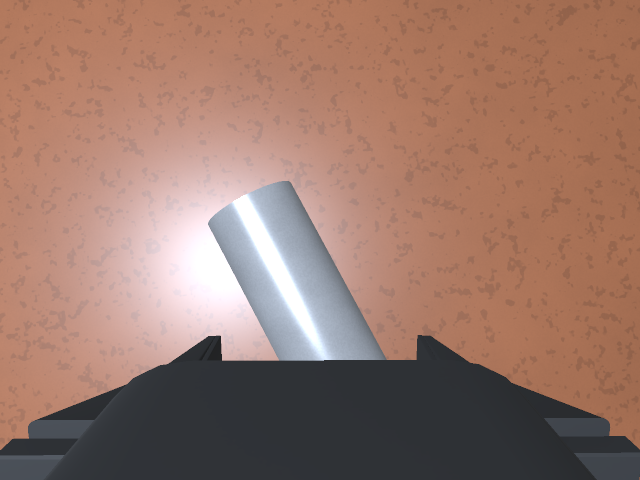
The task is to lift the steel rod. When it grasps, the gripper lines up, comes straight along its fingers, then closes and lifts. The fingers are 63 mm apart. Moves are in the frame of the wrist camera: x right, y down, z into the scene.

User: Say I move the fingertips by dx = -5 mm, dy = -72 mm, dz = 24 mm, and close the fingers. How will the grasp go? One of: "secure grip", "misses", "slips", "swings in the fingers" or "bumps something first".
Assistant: misses
